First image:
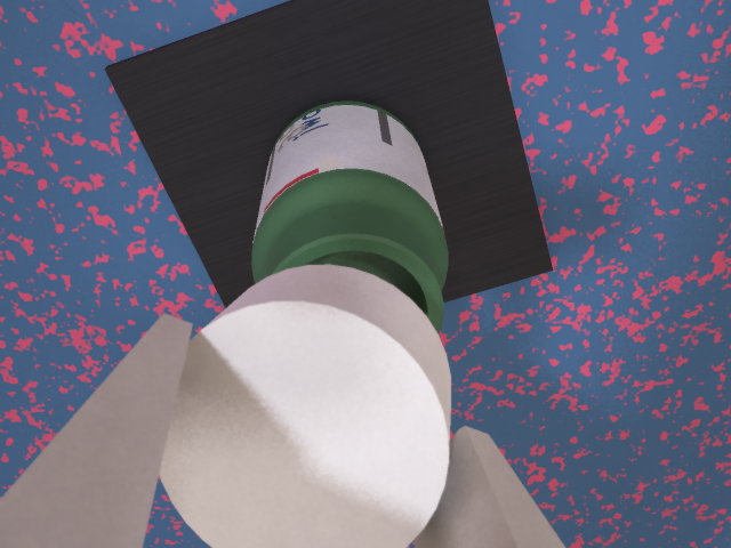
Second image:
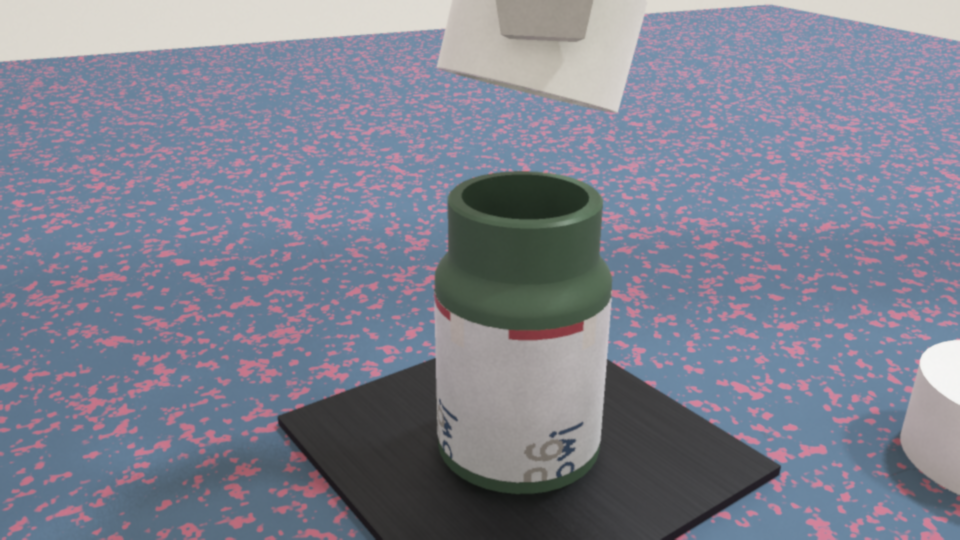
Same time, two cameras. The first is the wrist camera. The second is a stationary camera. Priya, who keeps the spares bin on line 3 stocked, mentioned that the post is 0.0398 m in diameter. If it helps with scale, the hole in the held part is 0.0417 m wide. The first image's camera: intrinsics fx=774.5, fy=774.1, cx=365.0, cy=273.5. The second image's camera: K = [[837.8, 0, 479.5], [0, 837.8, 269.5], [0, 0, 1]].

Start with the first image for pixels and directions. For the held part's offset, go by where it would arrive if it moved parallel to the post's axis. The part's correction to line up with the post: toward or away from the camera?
Away

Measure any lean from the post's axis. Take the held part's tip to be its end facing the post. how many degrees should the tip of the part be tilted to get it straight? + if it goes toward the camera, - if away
+17°

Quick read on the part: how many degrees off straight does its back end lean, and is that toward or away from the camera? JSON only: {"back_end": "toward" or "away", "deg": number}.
{"back_end": "toward", "deg": 17}

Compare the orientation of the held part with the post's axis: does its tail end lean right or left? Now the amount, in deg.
Left, 9 degrees

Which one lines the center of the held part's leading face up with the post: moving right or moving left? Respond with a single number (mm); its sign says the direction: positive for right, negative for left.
5.3
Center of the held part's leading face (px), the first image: (326, 385)
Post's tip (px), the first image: (352, 317)
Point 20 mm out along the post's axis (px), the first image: (354, 374)
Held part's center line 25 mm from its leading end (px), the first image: (299, 442)
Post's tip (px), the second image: (525, 195)
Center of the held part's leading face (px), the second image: (526, 91)
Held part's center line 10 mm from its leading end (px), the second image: (536, 50)
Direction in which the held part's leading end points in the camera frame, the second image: [-0.24, 0.95, 0.19]
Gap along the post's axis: 25.5 mm
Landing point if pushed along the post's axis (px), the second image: (524, 187)
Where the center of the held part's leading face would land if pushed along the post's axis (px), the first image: (327, 311)

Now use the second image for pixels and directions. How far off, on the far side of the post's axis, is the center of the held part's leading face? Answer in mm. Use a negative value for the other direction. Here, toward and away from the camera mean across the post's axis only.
5.5
